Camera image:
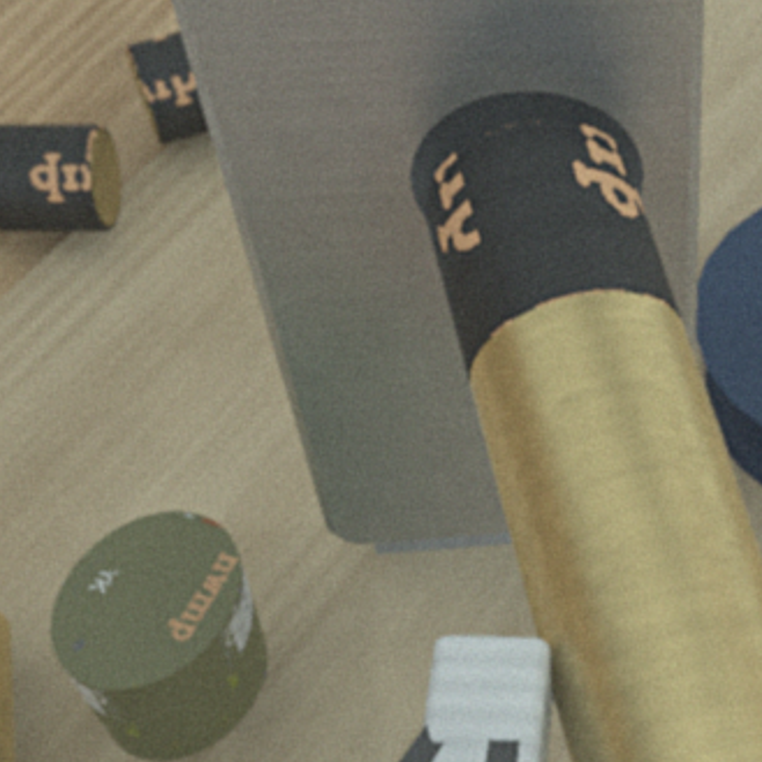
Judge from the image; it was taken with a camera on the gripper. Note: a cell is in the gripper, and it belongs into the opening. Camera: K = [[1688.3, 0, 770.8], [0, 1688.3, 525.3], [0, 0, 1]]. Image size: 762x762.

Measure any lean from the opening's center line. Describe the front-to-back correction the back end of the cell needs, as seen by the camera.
Leaning toward the camera
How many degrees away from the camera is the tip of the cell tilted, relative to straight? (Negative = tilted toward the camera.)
-5°
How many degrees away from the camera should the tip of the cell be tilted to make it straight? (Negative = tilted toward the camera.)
5°
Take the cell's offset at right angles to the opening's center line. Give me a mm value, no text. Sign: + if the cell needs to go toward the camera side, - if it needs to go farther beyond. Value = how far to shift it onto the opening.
-2.2
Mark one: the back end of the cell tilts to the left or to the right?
right
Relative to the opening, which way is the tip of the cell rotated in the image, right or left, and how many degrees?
Left, 10 degrees
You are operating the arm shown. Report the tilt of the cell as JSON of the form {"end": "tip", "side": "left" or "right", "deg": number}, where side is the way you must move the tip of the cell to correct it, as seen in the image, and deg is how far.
{"end": "tip", "side": "right", "deg": 10}
